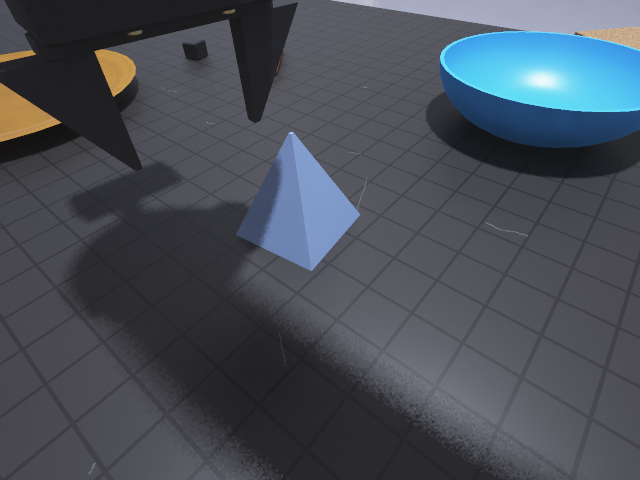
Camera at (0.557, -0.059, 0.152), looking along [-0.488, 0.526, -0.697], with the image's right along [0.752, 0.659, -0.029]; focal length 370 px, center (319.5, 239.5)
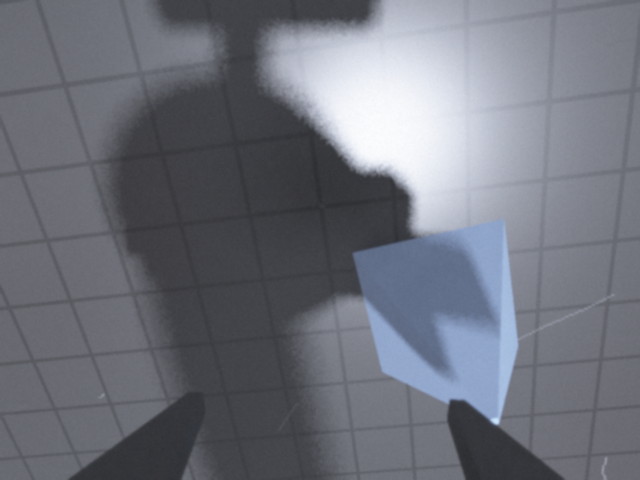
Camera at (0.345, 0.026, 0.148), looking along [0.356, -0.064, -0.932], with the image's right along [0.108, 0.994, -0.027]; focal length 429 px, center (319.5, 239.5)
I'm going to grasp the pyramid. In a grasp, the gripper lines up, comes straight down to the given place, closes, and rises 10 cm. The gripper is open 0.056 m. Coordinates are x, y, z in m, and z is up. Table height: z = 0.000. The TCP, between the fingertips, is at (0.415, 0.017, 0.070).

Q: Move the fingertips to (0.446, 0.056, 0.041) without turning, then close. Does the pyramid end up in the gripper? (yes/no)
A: no
